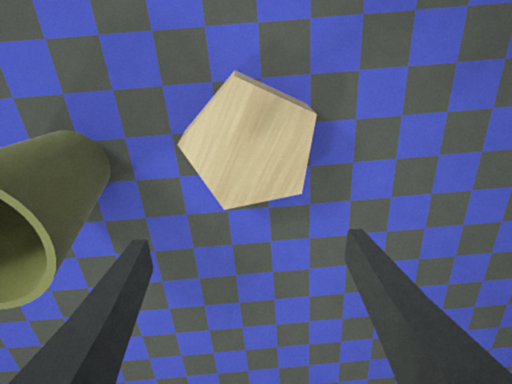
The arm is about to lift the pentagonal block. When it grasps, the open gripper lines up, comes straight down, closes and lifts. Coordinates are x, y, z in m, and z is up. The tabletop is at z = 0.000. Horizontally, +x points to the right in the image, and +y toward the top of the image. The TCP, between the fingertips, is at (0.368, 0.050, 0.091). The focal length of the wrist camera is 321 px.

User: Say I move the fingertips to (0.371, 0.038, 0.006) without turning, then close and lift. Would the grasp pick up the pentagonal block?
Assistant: Yes
